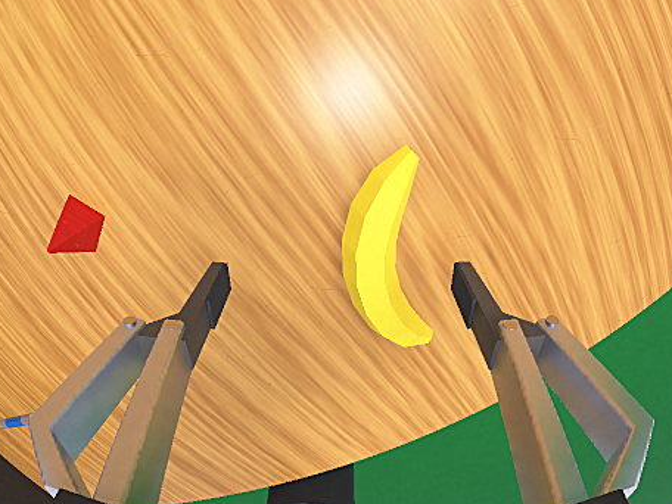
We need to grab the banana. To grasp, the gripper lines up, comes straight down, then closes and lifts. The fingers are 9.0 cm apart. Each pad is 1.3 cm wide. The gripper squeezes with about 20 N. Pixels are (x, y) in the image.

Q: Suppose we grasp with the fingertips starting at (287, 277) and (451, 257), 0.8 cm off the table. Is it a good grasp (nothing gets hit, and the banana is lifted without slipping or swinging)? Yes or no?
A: Yes
